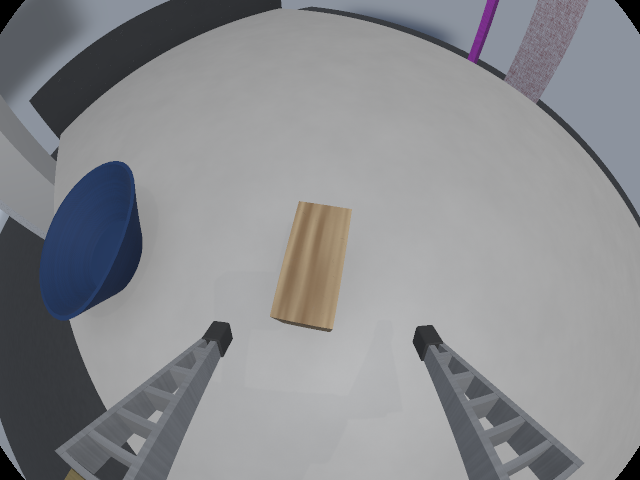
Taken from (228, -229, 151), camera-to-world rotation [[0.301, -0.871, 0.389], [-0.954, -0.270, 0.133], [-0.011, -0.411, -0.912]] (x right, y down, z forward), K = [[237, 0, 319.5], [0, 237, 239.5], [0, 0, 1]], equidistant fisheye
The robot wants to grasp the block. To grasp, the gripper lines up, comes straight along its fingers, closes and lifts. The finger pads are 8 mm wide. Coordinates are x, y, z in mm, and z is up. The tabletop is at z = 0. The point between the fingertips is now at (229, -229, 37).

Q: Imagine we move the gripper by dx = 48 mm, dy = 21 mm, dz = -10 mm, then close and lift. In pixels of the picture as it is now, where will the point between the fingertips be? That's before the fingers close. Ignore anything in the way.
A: (312, 244)

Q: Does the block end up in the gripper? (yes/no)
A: yes

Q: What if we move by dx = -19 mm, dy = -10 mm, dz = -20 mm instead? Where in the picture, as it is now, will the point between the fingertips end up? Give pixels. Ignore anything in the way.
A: (330, 375)

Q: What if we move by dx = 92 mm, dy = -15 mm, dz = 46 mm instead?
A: (412, 133)
